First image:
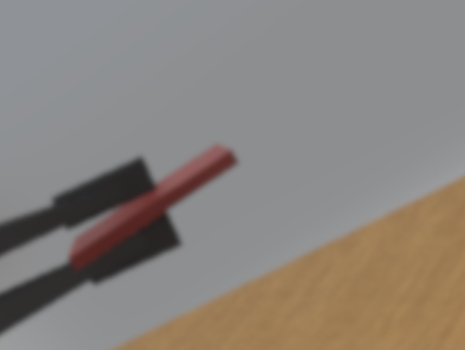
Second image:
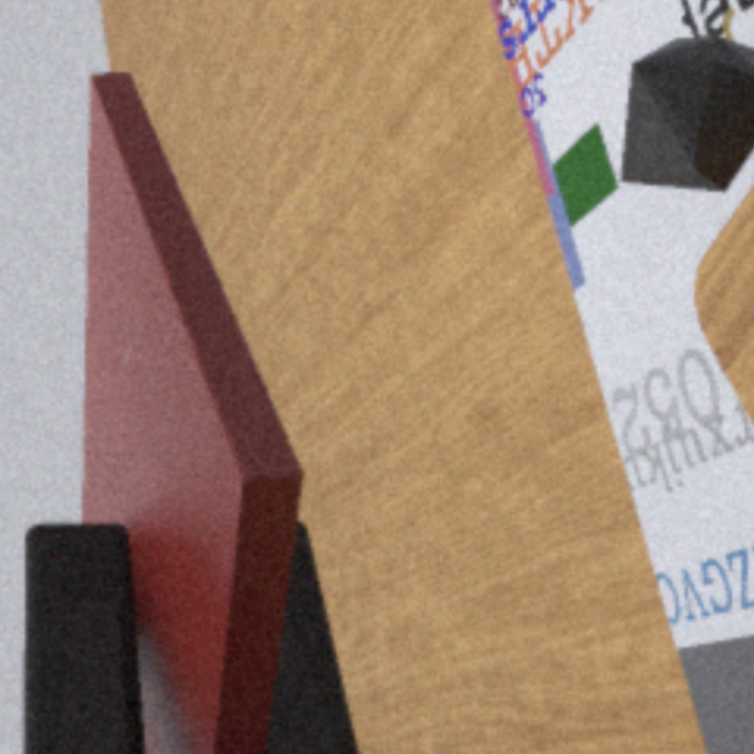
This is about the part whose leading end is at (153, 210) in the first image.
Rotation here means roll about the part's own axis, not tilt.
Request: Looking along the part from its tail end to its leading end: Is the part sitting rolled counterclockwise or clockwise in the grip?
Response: Clockwise
